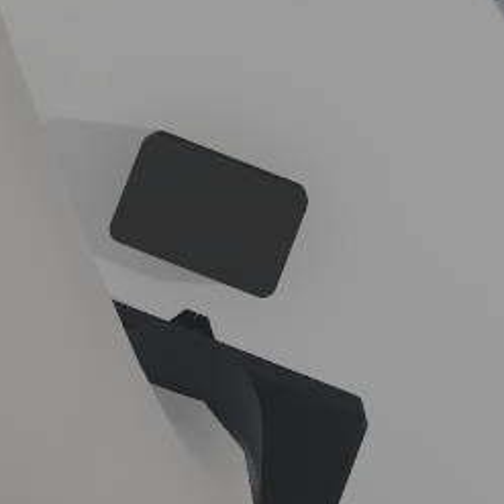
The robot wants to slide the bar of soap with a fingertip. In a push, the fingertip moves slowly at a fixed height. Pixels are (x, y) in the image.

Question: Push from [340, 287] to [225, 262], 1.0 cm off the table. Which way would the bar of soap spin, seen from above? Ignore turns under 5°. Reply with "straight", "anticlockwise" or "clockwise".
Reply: clockwise
